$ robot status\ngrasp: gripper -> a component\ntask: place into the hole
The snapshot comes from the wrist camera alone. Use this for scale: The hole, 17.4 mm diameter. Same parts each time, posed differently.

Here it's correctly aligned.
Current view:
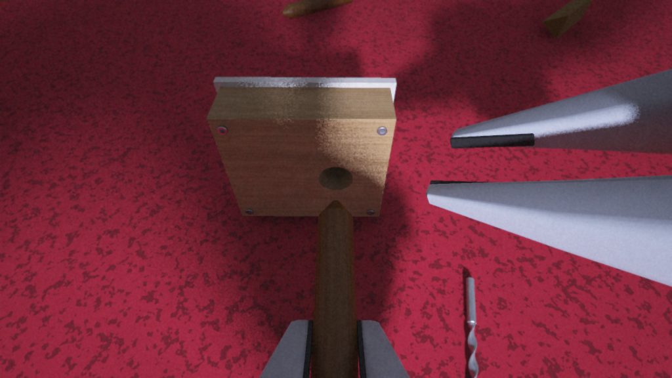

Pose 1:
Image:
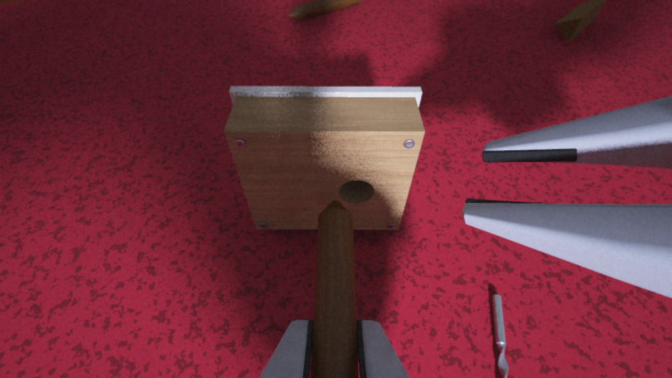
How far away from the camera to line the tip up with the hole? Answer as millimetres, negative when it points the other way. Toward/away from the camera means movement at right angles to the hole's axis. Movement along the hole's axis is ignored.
-1
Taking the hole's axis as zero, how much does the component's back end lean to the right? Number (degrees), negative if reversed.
0
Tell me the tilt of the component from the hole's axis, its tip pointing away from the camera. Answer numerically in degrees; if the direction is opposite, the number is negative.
0
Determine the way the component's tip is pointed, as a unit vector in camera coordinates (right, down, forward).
[0.00, -0.76, 0.65]

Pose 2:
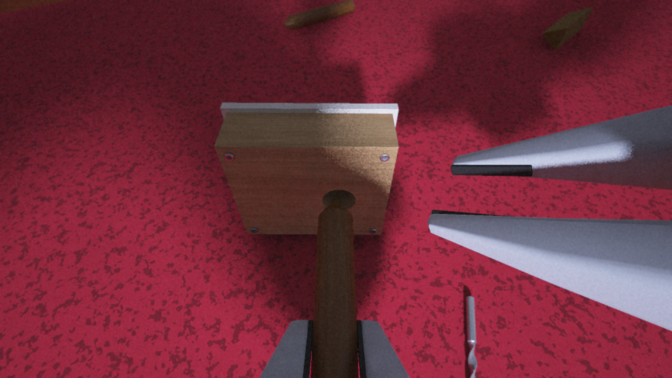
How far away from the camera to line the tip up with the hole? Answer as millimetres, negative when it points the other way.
+10
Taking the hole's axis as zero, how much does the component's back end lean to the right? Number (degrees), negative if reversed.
0
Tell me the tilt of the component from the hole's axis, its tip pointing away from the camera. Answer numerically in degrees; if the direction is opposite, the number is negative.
0
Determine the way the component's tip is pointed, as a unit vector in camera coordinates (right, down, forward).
[0.00, -0.76, 0.65]

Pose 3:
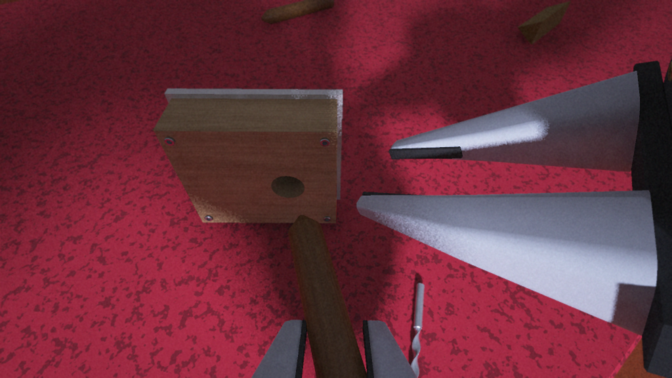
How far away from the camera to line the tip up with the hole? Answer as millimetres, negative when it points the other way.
-2
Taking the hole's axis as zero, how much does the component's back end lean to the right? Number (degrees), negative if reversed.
+13
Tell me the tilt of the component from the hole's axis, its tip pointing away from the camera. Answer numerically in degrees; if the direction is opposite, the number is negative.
+12
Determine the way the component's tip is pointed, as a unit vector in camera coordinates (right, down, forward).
[-0.25, -0.62, 0.74]

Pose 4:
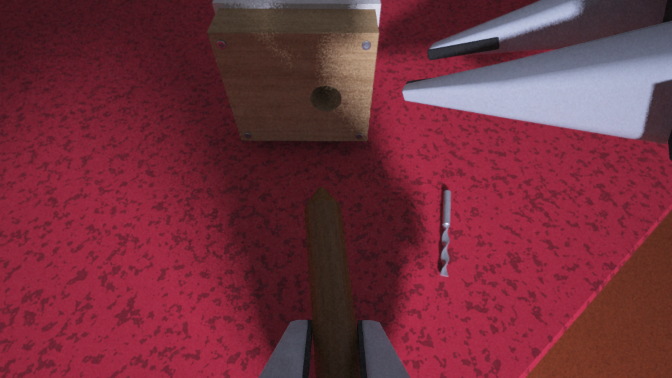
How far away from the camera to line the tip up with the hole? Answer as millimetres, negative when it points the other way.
-2
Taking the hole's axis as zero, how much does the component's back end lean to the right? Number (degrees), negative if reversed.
+7
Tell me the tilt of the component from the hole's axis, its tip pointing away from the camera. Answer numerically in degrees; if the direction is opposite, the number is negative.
-8
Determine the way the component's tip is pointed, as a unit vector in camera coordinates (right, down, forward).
[-0.11, -0.87, 0.47]

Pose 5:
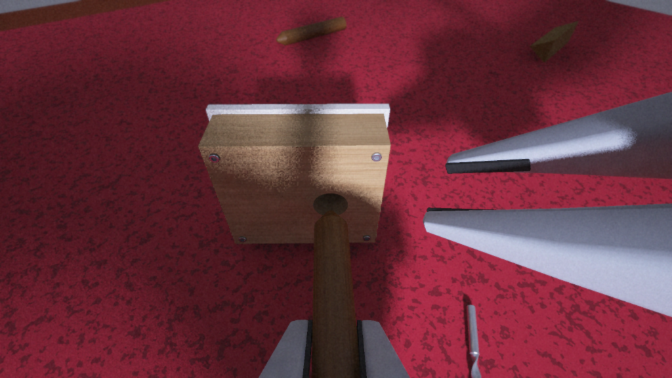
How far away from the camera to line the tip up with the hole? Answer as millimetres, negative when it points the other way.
-2
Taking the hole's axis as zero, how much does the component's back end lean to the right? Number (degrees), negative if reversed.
+1
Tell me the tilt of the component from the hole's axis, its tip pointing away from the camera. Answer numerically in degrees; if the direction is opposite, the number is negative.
+4
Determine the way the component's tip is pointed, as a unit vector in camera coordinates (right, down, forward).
[-0.04, -0.66, 0.75]

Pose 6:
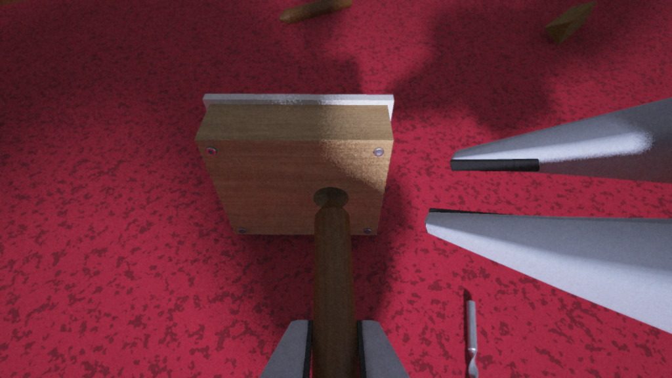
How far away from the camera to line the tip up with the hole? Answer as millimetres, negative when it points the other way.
+3
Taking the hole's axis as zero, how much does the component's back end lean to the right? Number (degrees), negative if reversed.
+2
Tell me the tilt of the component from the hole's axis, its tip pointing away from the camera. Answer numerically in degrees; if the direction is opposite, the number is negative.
-1
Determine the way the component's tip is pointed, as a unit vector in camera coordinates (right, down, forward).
[-0.03, -0.77, 0.64]

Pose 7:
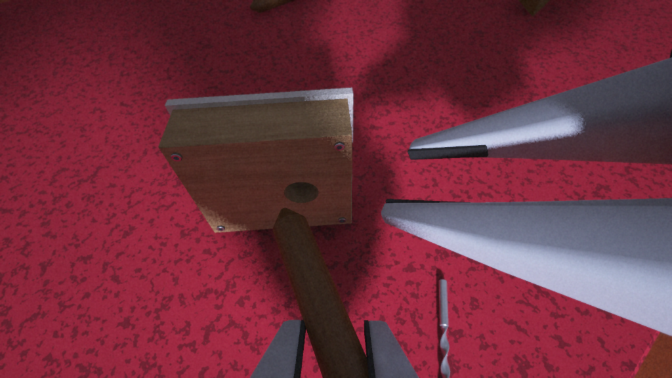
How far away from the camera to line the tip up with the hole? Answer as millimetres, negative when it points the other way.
+2
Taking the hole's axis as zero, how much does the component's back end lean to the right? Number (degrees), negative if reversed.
+19
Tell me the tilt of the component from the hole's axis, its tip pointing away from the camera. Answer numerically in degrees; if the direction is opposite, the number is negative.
+6
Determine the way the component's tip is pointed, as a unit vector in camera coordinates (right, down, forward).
[-0.38, -0.69, 0.61]
